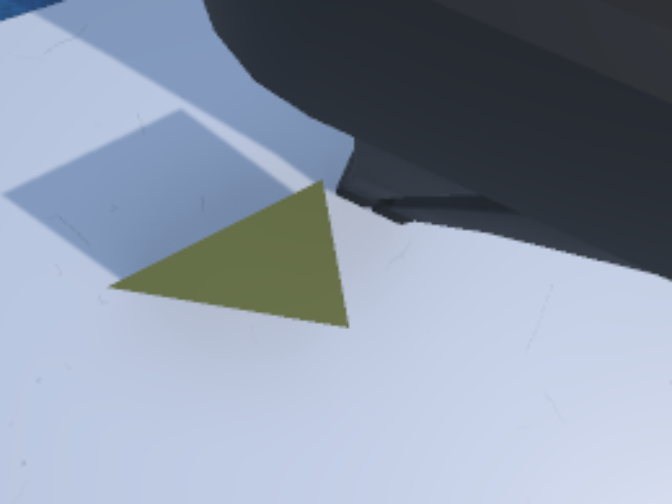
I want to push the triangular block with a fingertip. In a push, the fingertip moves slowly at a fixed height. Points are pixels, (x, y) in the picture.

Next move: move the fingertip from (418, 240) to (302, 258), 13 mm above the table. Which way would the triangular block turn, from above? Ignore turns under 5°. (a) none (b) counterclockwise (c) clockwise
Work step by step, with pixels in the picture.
In the picture, it goes mostly left.
The center of mass is at (255, 265).
The push's line passes through the center of mass.
Pushing left, through the center of mass, slides it with almost no turn.
Answer: a
